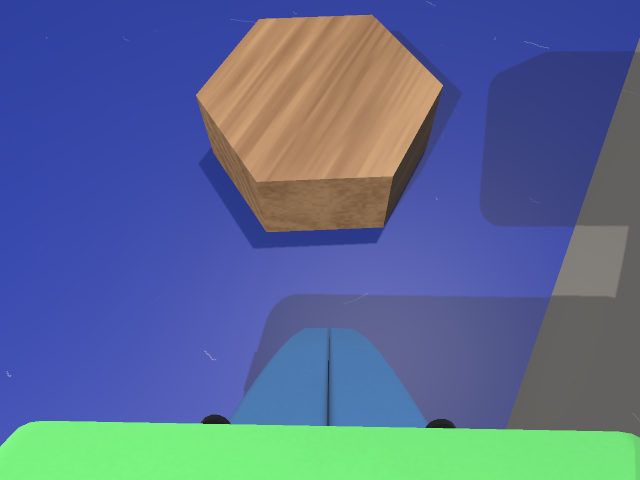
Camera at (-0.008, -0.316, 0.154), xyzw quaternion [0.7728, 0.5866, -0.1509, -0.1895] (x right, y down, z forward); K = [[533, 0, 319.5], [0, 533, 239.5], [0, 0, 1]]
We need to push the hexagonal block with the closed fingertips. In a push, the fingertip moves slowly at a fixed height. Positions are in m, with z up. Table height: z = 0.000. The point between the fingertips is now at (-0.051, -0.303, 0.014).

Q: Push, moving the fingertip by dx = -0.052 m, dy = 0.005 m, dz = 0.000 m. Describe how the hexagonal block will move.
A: It slides, and turns clockwise by about 5° (seen from above).

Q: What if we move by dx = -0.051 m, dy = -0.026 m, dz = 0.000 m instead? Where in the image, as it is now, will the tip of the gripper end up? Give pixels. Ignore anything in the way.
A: (203, 204)

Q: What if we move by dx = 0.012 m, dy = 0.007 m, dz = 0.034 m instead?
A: (378, 329)
